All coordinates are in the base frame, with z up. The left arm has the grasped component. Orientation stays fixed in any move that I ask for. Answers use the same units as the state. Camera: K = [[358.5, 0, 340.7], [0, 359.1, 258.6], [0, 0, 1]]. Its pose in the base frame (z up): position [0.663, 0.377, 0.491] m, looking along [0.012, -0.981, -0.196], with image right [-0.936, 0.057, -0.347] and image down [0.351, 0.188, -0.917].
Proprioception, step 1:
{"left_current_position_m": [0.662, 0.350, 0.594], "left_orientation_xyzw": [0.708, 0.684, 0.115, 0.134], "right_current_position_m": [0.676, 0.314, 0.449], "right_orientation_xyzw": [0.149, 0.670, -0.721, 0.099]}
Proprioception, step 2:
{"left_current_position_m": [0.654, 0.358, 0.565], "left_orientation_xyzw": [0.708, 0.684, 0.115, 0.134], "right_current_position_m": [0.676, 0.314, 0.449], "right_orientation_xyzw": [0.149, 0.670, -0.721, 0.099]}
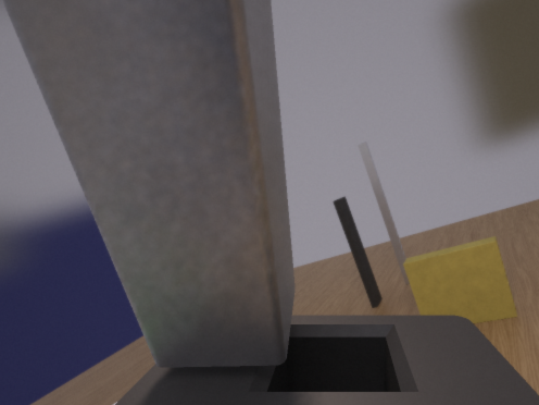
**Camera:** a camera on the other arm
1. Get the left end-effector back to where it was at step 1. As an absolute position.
[0.662, 0.350, 0.594]

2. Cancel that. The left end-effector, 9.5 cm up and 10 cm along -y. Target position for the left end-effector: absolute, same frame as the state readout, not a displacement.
[0.654, 0.258, 0.660]

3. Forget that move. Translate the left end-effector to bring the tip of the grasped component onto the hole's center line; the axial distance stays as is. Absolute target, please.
[0.638, 0.359, 0.559]
